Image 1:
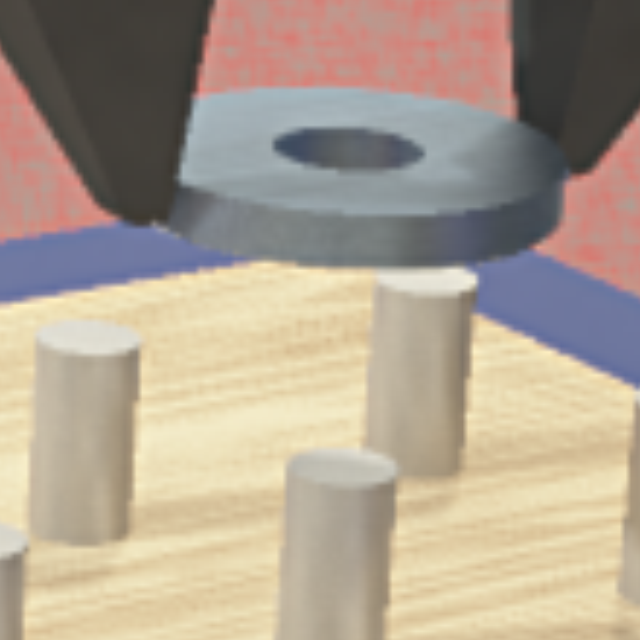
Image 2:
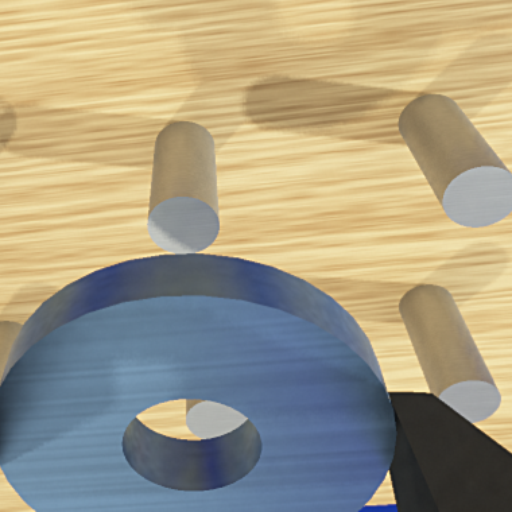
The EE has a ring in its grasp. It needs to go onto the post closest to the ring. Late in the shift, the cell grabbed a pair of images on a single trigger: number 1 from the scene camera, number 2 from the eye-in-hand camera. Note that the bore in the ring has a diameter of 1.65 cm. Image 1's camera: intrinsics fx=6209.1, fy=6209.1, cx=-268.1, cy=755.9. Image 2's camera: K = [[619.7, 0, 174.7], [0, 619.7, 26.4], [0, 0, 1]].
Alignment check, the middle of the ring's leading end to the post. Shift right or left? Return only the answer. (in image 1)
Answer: right
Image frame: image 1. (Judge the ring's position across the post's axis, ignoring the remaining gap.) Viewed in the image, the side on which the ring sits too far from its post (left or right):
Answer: Left
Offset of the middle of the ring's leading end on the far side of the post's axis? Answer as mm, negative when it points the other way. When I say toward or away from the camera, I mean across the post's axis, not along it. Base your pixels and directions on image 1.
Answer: 0
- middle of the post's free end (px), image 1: [342, 466]
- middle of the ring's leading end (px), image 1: [344, 204]
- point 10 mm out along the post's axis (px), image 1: [348, 381]
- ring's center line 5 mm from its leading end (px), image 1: [347, 160]
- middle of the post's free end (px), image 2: [183, 226]
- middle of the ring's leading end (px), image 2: [191, 396]
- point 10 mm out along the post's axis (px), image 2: [182, 269]
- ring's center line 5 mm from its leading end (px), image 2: [191, 436]
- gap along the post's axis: 30 mm
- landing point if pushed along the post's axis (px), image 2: [191, 232]
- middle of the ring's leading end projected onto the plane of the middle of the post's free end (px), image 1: [325, 464]
